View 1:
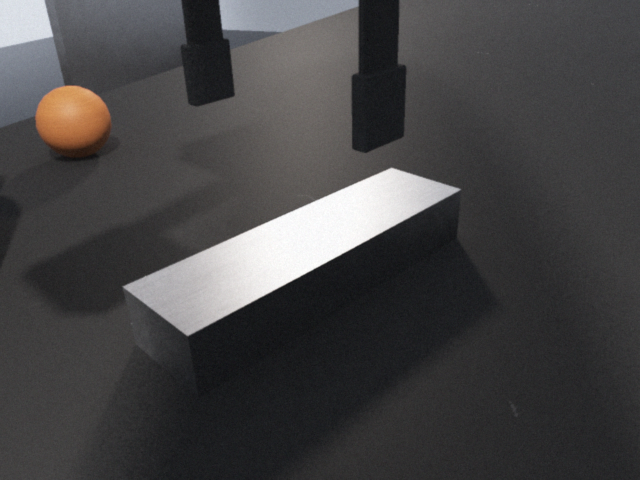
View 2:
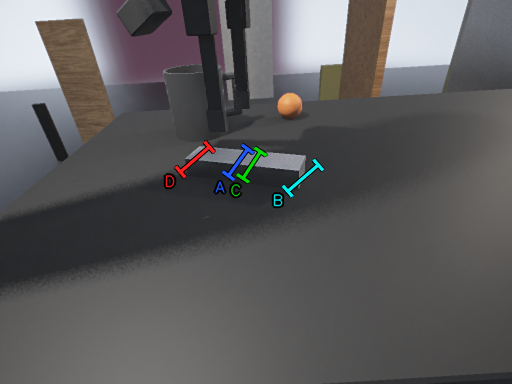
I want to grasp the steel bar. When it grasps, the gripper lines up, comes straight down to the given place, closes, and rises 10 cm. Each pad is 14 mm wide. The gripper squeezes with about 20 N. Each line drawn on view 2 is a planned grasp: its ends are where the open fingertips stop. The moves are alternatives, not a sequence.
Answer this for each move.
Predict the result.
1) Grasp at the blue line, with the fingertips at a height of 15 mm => It's held firmly, and lifts cleanly.
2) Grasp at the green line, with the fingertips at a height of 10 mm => It's held firmly, and lifts cleanly.
